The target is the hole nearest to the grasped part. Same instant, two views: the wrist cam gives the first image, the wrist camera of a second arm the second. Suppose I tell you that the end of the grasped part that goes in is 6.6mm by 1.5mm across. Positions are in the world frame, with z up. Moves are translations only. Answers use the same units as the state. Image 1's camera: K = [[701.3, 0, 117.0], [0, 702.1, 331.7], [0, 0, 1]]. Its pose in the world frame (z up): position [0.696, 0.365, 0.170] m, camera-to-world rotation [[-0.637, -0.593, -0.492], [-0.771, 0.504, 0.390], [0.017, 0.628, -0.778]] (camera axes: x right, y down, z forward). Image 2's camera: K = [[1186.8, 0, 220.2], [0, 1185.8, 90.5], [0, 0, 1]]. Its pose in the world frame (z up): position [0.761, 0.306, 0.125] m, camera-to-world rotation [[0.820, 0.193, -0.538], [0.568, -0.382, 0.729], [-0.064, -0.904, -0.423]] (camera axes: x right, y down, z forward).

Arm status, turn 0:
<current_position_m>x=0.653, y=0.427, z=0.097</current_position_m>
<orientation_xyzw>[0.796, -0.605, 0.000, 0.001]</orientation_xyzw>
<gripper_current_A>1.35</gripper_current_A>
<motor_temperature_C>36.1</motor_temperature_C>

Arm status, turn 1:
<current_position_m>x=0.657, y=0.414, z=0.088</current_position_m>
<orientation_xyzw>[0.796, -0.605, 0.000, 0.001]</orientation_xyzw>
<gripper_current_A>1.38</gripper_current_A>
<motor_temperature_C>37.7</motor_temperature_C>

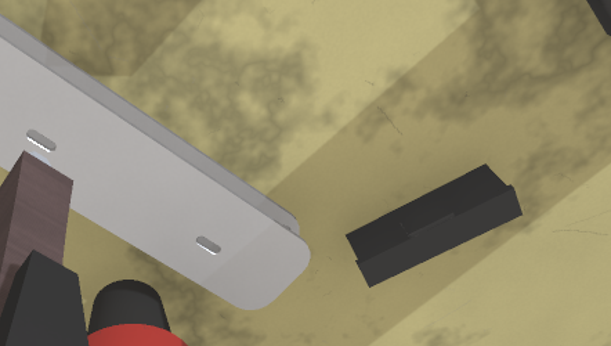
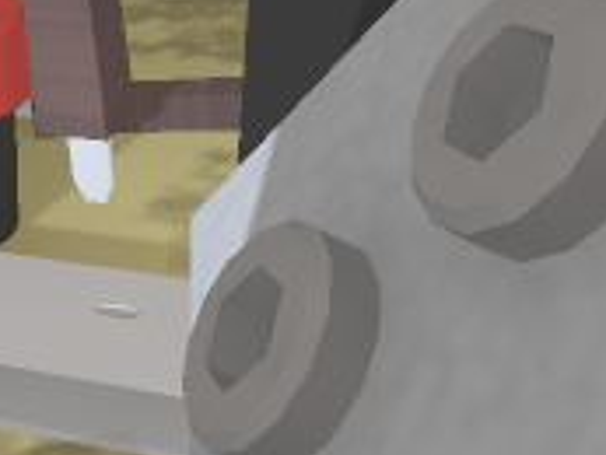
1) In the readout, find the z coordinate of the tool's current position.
0.088
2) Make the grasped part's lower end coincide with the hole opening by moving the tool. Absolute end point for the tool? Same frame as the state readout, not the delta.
x=0.652, y=0.420, z=0.063
